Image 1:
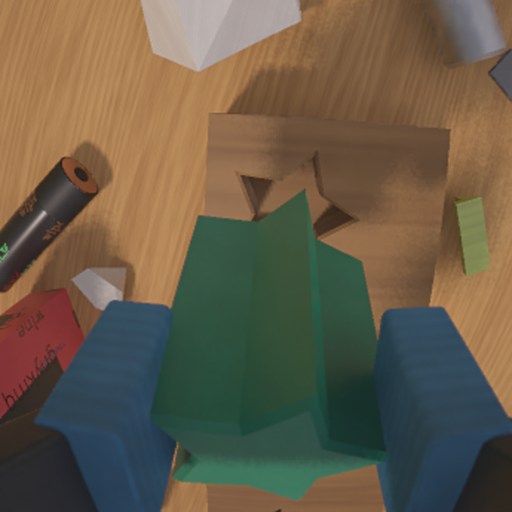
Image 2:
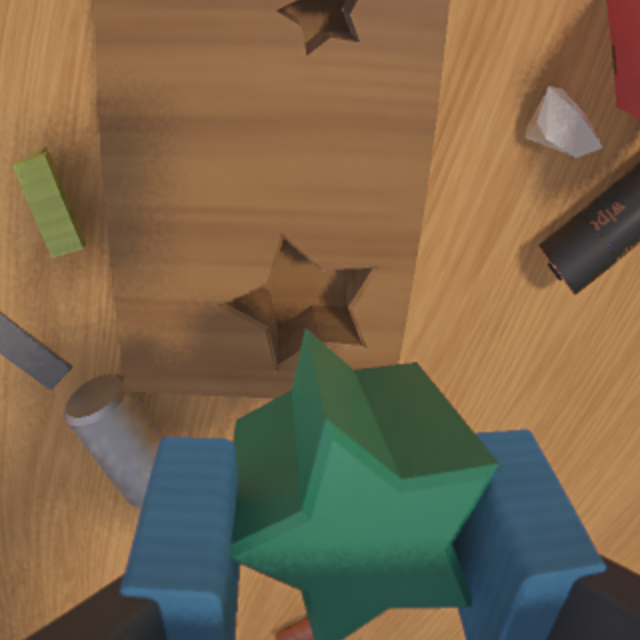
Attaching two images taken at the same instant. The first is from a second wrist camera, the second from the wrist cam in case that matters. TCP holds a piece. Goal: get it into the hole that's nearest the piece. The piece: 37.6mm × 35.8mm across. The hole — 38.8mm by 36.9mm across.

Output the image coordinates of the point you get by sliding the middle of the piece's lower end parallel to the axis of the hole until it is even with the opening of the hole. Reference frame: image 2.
(322, 308)
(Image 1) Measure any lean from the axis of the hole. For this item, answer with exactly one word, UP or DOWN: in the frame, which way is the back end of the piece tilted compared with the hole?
DOWN
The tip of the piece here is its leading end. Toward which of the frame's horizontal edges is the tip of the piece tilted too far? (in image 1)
Toward the top edge
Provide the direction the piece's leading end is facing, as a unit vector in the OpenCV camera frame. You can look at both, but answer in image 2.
[-0.01, -0.11, 0.99]
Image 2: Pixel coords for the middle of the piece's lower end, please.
(334, 417)
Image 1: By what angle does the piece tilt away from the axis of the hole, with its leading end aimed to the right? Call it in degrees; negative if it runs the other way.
1.0
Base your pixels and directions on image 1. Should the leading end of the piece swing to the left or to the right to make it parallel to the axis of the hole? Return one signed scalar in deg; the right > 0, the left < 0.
-1.0
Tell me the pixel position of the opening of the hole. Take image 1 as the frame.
(290, 216)
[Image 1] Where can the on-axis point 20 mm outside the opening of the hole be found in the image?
(292, 232)
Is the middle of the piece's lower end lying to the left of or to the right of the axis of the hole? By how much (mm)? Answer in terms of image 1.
left, 4.6 mm
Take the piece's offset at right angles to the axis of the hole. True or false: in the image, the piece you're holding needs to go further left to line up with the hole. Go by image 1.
False
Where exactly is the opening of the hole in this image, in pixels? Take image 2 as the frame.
(304, 308)
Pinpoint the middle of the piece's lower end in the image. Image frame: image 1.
(273, 256)
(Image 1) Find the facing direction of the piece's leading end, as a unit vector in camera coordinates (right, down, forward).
[0.01, -0.45, 0.89]
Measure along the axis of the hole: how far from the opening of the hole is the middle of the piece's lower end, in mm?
41.0 mm
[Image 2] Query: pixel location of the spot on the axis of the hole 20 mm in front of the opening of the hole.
(307, 355)
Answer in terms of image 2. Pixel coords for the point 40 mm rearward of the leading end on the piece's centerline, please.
(361, 517)
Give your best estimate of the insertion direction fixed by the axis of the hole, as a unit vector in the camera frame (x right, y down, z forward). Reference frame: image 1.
[-0.01, -0.09, 1.00]
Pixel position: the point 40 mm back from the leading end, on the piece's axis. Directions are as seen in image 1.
(267, 411)
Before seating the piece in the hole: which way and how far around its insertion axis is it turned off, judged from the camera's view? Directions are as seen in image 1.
counterclockwise 2.3°
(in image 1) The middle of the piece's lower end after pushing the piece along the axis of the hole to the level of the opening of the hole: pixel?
(275, 216)
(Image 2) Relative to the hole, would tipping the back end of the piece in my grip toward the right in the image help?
No
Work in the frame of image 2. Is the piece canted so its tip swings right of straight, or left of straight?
Left
